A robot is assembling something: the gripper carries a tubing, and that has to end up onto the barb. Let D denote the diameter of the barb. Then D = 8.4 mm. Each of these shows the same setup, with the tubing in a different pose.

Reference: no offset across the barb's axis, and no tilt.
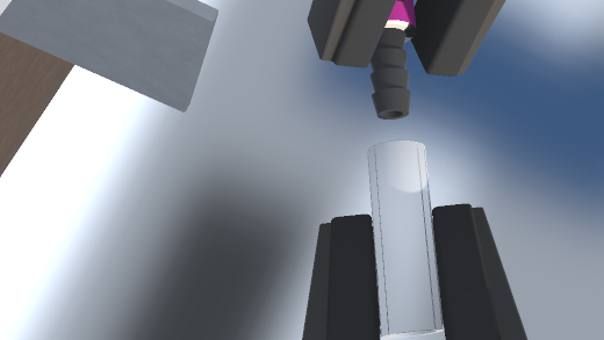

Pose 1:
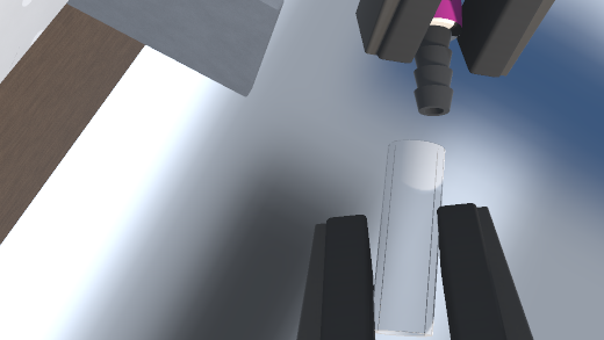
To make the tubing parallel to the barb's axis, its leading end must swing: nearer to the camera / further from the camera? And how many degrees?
0.0°
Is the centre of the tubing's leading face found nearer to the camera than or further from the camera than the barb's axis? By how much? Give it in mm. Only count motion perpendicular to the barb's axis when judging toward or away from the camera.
Nearer, 1.3 mm
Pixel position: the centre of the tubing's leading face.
(416, 147)
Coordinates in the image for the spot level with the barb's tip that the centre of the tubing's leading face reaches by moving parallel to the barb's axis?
(416, 109)
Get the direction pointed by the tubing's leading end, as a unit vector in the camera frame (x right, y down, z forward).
[0.06, -0.91, 0.41]

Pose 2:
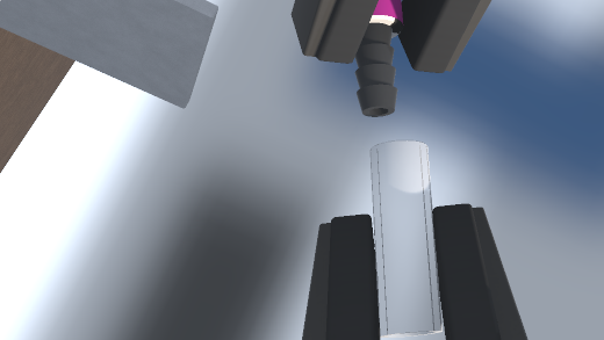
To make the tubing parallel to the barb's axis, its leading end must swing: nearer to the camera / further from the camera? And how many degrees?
Further, 0.7°
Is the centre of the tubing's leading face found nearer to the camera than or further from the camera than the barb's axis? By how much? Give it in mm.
Further, 3.6 mm
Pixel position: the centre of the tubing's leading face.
(398, 147)
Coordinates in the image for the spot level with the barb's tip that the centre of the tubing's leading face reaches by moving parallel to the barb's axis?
(396, 115)
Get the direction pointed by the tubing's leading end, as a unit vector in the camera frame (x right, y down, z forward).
[-0.09, -0.92, 0.39]

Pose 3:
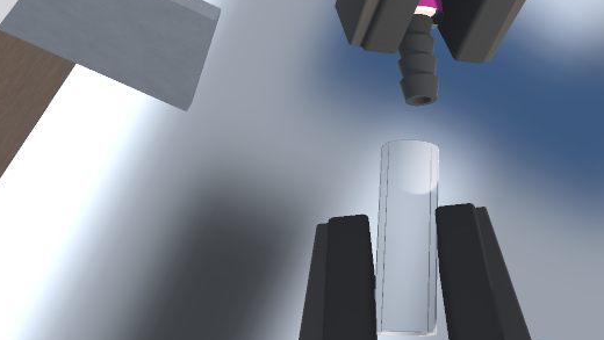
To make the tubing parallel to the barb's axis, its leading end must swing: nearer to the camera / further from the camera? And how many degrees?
Nearer, 0.5°
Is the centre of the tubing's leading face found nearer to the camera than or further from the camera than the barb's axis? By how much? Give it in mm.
Further, 1.5 mm
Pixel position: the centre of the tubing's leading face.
(410, 147)
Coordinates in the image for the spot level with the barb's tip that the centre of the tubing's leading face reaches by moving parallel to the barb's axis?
(406, 104)
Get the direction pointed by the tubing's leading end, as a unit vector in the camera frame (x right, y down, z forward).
[0.01, -0.91, 0.41]

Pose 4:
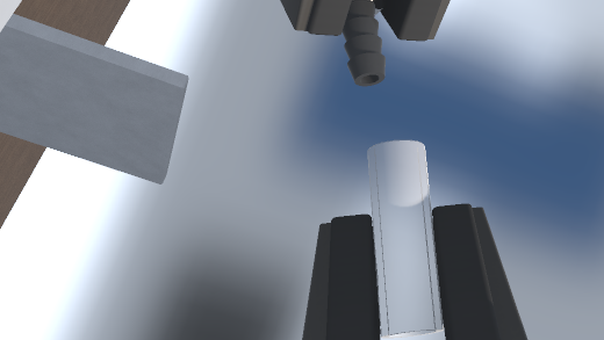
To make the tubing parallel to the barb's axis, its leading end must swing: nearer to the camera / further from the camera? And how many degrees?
Further, 3.6°
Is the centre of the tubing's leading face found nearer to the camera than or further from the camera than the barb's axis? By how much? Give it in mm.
Nearer, 2.0 mm
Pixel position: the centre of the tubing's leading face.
(396, 148)
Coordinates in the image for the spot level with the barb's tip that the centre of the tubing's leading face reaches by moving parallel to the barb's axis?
(381, 72)
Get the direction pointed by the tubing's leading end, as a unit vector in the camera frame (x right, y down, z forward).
[-0.11, -0.91, 0.40]

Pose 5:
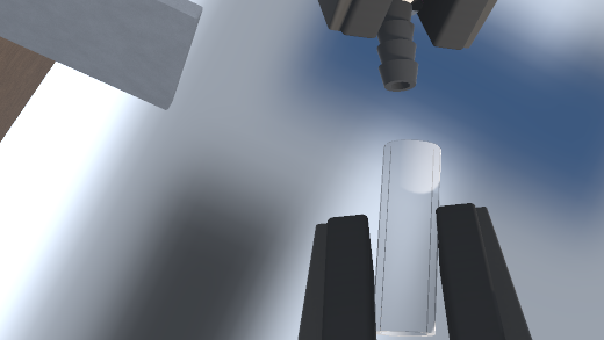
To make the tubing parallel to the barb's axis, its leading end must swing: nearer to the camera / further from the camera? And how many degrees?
Nearer, 0.7°
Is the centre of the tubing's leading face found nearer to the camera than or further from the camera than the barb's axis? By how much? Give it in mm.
Further, 2.4 mm
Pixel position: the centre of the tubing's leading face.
(412, 147)
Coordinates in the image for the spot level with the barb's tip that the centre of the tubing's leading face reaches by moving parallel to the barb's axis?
(406, 89)
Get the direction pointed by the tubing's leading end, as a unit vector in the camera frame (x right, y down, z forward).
[0.03, -0.91, 0.42]

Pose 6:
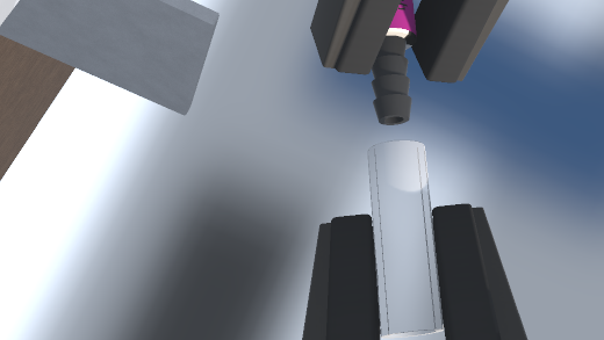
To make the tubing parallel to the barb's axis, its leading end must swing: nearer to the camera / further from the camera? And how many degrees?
0.0°
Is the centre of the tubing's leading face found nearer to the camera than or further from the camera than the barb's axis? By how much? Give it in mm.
Nearer, 4.4 mm
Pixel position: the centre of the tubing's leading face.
(396, 148)
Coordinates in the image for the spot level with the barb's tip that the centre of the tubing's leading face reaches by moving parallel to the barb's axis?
(393, 113)
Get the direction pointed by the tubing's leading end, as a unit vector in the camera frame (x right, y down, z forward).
[-0.11, -0.91, 0.41]

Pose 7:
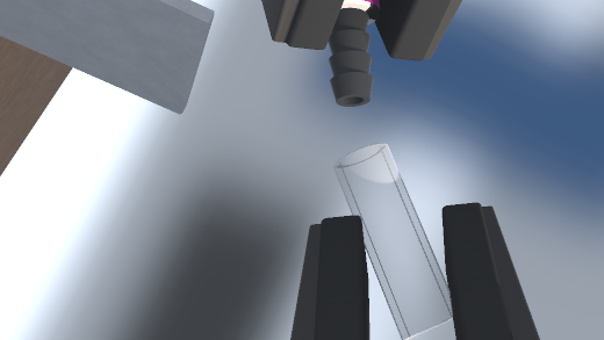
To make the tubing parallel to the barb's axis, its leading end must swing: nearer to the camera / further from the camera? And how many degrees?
Further, 1.3°
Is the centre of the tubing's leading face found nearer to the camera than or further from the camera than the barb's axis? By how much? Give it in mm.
Further, 11.7 mm
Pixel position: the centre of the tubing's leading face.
(360, 155)
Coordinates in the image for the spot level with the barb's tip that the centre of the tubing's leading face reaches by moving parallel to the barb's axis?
(358, 120)
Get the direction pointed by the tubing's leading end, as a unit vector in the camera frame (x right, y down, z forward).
[-0.41, -0.85, 0.33]
